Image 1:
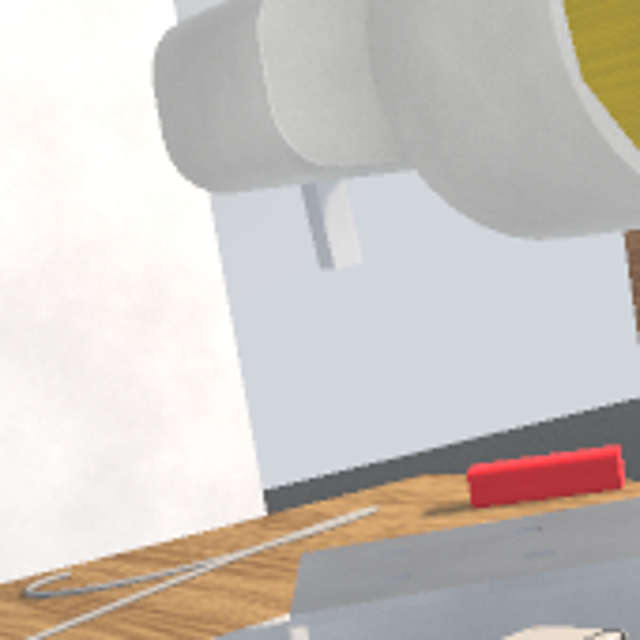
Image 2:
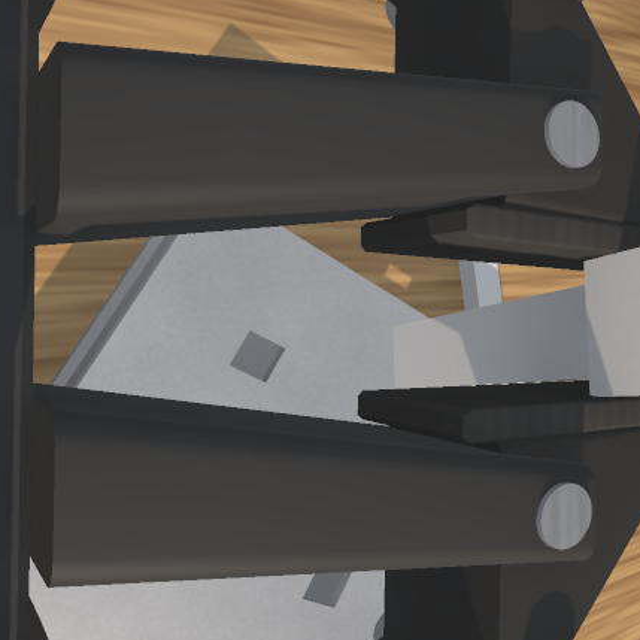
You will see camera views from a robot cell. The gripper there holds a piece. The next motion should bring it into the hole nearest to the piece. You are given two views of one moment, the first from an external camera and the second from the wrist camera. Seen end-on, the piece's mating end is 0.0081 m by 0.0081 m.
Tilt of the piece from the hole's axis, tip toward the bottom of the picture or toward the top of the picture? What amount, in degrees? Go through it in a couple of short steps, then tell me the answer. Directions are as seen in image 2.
Tip at (423, 357)
30 mm back along its center line: (556, 340)
If it were straight, that would be at (571, 370)
The difference has a component of 28.0 px toward the top of the picture
At about 9.91 px/mm, that's 28.0 / 9.91 = 2.8 mm
Its back end leans asin(2.8 / 30) = 5° that way, so its tip points toward the bottom of the picture
=> 5 degrees down

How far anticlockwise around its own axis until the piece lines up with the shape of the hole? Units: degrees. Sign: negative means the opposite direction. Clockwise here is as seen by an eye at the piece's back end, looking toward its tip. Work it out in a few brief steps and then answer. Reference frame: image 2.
Across its tip, its midline runs from (423, 326) to (424, 388)
Matched to the hole, that would run from (436, 330) to (410, 385)
So it's rolled about 28° anticlockwise
=> -28

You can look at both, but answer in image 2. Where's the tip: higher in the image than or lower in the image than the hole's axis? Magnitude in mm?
2.7 mm higher

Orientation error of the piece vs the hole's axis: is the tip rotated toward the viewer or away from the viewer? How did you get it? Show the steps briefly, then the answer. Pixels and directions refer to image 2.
If it were straight, the piece would be seen about 29° from end-on
It's seen about 25° from end-on
Its back end leans 29 - 25 = 4° toward the viewer, so its tip points away from the viewer
=> away

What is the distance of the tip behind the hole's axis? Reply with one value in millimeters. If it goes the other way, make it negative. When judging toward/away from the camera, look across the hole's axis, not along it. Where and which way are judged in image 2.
-6.7
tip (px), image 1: (341, 265)
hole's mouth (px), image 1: (395, 578)
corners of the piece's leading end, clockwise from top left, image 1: (320, 269), (347, 262), (363, 261), (335, 269)
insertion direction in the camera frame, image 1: [0.15, 0.97, 0.18]
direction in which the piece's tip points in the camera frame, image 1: [0.20, 0.94, 0.28]
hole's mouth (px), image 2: (258, 356)
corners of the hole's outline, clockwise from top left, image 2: (250, 330), (285, 348), (266, 382), (229, 365)
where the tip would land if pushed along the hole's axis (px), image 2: (226, 340)
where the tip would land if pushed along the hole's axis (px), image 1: (395, 583)

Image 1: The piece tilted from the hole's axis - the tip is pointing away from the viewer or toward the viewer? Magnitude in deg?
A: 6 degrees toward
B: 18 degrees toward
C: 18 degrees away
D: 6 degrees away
D

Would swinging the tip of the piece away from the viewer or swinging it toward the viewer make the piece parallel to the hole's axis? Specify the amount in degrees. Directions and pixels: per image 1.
6 degrees toward
